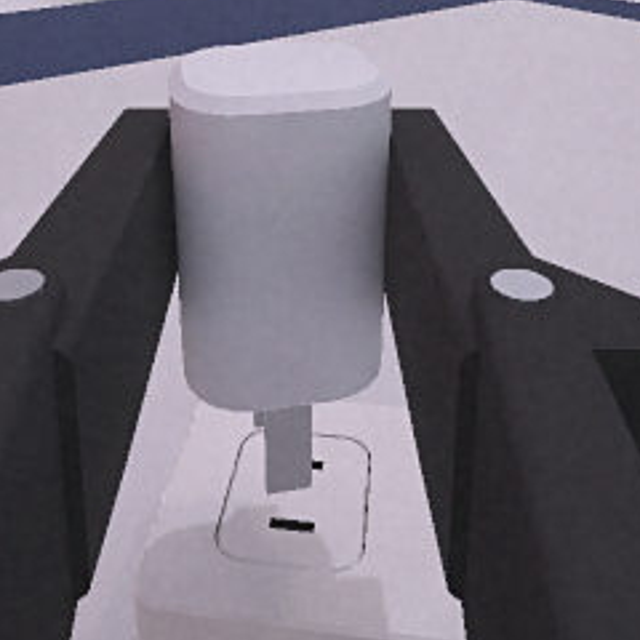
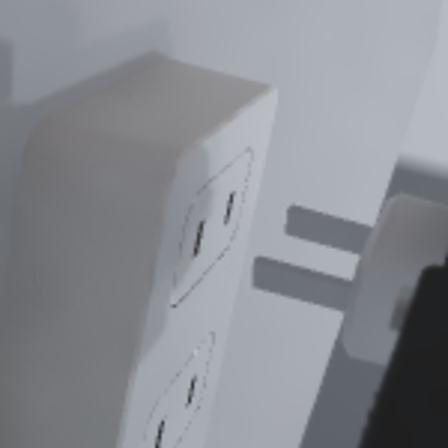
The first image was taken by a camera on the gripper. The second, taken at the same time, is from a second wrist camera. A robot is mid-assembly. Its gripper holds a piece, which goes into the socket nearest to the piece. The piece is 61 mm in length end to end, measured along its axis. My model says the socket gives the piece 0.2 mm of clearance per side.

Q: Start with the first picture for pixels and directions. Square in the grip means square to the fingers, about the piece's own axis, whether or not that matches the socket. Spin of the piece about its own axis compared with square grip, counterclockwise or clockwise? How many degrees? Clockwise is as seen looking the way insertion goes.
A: Counterclockwise, 10°
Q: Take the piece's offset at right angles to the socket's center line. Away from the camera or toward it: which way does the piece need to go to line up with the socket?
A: away
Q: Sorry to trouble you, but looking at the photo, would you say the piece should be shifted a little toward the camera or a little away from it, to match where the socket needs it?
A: away
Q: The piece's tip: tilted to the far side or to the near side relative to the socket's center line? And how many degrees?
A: Far side, 3°
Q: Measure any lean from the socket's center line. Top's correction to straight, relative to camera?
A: 3° away from the camera.
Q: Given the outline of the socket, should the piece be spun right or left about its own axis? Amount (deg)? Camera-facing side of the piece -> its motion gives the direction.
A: Left, 18°
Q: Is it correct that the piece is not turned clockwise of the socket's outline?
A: Yes
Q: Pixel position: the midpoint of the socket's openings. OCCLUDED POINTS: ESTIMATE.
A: [297, 493]
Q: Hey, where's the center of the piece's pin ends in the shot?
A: [280, 454]
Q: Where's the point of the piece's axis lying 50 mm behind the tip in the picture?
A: [278, 144]
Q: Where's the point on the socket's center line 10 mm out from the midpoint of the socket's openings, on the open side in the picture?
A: [297, 439]
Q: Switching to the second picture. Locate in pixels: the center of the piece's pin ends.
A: [271, 243]
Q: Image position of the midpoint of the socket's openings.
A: [214, 222]
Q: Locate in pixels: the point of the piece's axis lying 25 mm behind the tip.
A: [410, 282]
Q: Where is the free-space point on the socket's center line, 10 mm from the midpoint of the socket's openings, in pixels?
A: [270, 235]
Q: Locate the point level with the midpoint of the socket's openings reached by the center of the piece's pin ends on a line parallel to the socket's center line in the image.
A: [202, 227]
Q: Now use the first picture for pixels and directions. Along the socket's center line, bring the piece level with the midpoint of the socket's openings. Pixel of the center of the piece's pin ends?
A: [281, 520]
